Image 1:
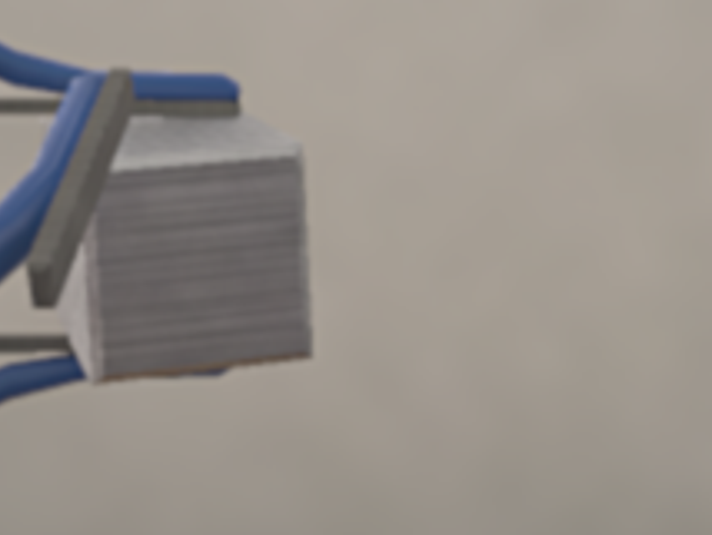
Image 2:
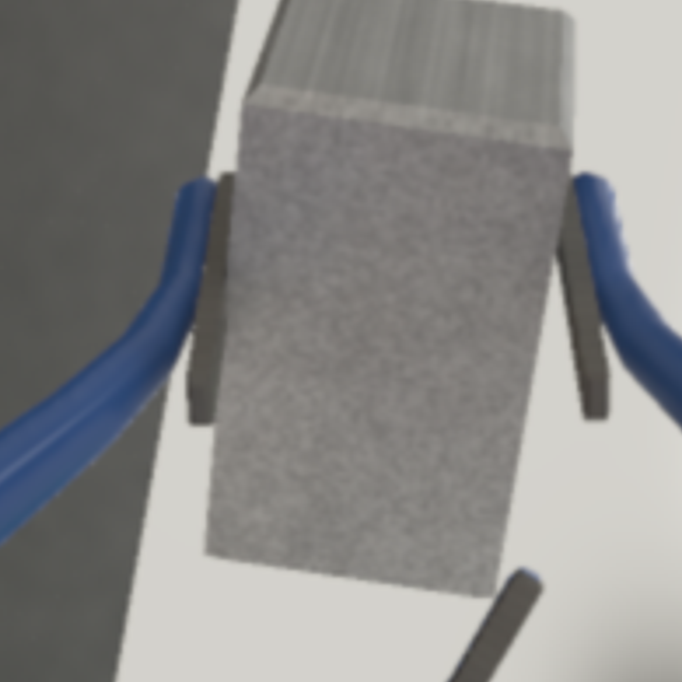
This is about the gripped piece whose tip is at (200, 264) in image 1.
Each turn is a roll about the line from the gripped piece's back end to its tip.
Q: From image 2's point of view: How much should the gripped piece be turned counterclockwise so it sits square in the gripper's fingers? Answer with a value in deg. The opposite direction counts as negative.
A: +5
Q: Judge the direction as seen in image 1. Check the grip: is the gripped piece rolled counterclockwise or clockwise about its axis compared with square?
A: counterclockwise
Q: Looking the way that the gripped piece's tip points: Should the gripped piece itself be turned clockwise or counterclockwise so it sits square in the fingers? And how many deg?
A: 5° counterclockwise
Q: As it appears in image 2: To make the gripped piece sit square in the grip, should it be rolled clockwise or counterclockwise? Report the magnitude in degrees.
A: 5° counterclockwise
